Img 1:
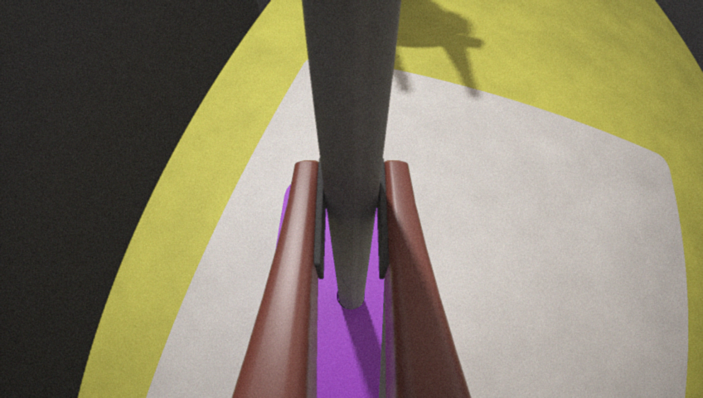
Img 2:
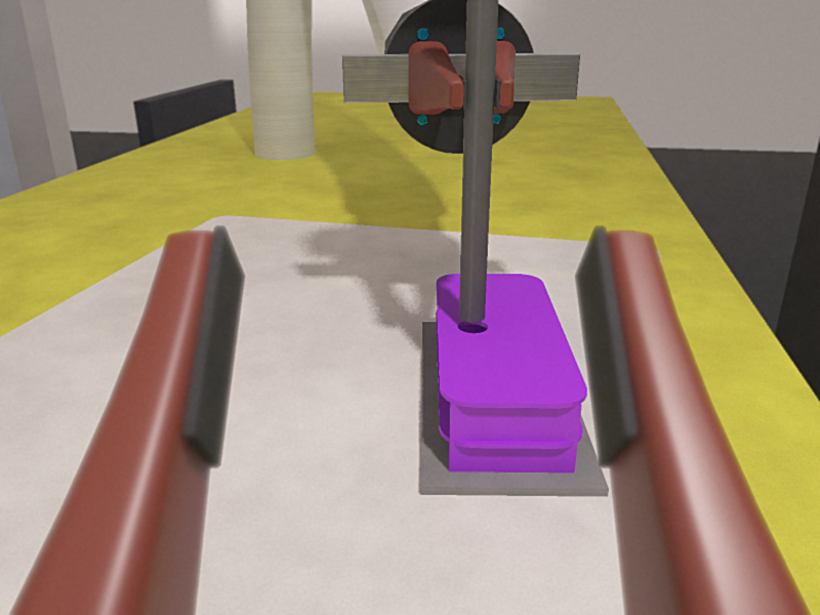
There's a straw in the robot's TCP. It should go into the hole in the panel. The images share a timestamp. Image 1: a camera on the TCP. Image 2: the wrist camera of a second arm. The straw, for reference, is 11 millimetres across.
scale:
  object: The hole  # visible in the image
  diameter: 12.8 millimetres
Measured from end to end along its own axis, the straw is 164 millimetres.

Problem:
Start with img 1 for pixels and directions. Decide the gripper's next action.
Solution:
Shift the straw 2 mm up in the image. Then push it straight in.
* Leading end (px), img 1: (351, 296)
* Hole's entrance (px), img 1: (350, 295)
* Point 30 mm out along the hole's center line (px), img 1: (350, 277)
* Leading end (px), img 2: (471, 316)
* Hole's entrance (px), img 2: (472, 326)
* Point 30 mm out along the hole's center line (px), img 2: (475, 259)
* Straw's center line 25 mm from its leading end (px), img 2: (473, 260)
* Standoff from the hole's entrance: 4 mm
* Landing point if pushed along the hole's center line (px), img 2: (471, 325)
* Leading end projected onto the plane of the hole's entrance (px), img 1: (351, 298)
